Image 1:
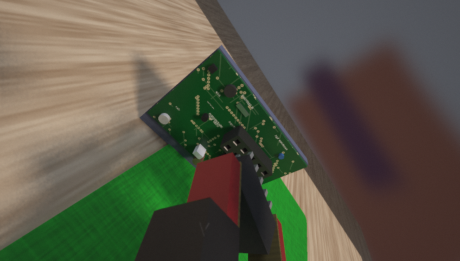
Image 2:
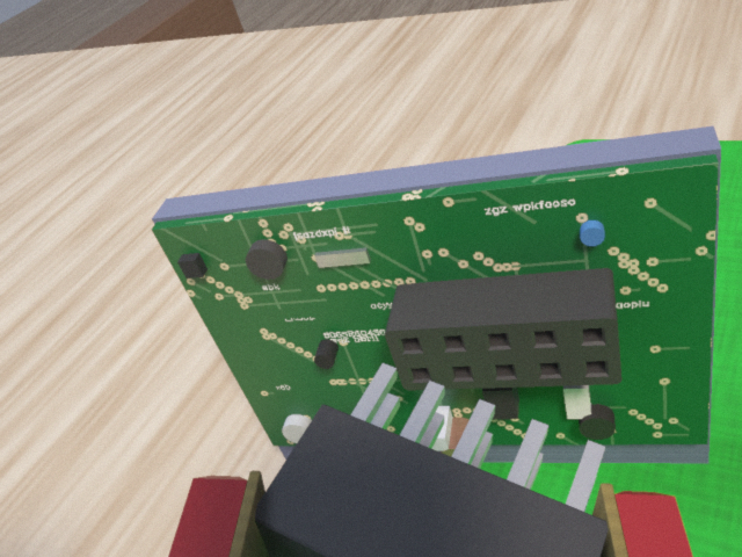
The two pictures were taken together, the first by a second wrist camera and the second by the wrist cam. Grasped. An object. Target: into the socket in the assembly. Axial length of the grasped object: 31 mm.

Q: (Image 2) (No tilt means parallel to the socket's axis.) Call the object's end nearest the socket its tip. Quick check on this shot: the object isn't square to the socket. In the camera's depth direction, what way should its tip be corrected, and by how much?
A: Away from the camera, 6°
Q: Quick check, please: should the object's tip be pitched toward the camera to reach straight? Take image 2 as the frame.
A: No
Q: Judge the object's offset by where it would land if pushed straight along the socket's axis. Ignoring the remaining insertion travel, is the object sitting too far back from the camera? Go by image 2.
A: No.
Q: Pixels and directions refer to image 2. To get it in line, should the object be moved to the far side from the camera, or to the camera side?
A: To the far side from the camera, 7.7 mm.
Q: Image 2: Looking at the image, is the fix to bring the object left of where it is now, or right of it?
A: The fix is to bring it right.
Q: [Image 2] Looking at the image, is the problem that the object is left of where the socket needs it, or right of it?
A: It's left of it.
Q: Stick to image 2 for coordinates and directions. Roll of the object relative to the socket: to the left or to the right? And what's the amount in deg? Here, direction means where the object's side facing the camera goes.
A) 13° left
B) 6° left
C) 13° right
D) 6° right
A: C
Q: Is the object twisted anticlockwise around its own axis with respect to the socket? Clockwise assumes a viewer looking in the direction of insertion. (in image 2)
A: No
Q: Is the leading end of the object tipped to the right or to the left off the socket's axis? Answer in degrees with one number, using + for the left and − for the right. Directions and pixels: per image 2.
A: -17
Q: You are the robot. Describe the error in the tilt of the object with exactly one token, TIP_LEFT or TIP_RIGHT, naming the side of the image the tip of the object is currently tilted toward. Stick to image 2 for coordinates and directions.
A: TIP_RIGHT
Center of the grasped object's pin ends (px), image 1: [254, 179]
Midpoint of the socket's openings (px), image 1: [246, 160]
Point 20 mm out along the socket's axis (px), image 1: [243, 183]
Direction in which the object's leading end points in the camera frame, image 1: [0.38, -0.32, 0.87]
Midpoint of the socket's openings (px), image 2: [501, 357]
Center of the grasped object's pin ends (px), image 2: [485, 421]
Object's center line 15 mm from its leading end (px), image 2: [446, 506]
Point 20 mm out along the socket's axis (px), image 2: [494, 449]
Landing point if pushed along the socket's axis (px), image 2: [494, 326]
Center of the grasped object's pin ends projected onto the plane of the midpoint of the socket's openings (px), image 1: [256, 156]
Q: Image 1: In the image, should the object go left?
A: Yes
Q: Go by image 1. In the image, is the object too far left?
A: No
